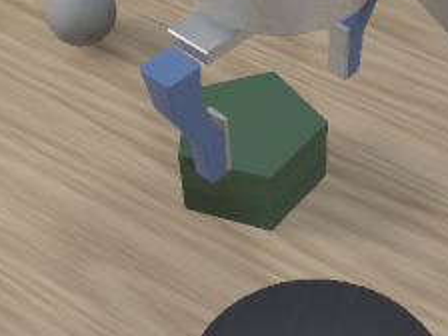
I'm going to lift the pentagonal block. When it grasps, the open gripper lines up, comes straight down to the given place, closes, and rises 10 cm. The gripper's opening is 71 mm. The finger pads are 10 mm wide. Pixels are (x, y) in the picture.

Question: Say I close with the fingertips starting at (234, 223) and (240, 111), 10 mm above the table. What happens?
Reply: It's held firmly, and lifts cleanly.
